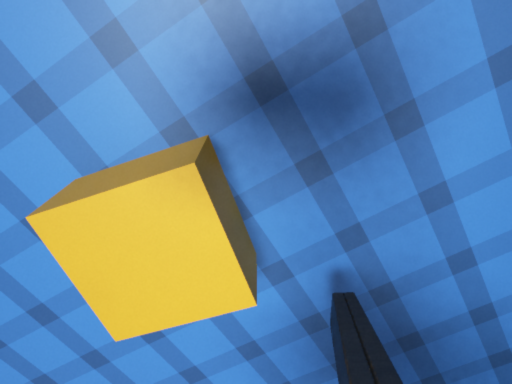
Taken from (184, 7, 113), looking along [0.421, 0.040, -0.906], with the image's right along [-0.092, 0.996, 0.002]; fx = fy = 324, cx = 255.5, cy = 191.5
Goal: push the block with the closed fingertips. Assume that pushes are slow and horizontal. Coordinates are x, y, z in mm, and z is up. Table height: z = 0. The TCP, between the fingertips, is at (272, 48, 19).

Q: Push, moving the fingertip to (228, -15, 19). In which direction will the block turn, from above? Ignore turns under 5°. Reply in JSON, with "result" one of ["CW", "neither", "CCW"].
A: {"result": "CCW"}

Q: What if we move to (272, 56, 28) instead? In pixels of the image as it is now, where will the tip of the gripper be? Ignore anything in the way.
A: (371, 325)
